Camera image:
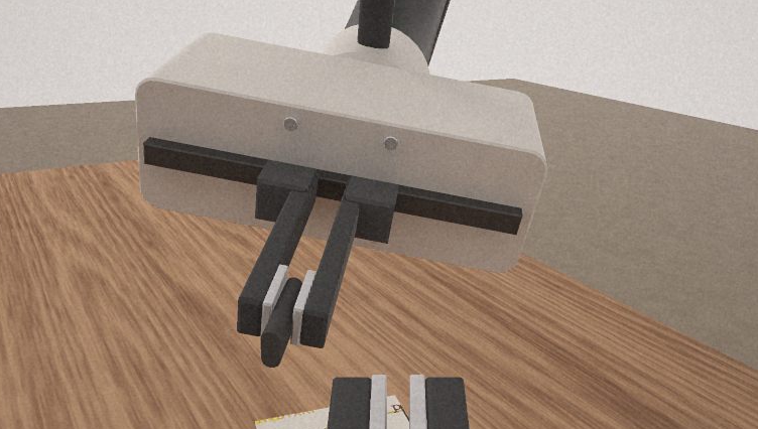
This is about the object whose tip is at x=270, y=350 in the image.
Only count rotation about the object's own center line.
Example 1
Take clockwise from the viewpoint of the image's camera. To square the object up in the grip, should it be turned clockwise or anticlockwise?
Clockwise
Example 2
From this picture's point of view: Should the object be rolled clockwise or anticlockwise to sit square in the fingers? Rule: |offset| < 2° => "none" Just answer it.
Clockwise
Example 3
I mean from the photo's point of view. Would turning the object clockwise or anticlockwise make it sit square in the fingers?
Clockwise
